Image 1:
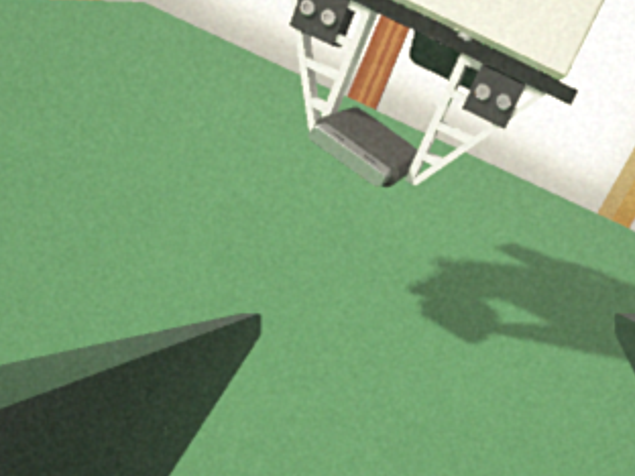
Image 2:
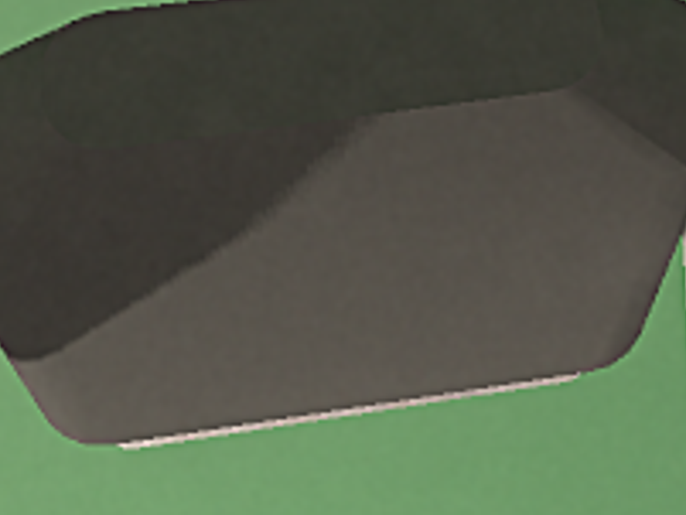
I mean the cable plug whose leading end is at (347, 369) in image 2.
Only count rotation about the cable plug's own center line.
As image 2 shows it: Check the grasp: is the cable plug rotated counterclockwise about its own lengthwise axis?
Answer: yes
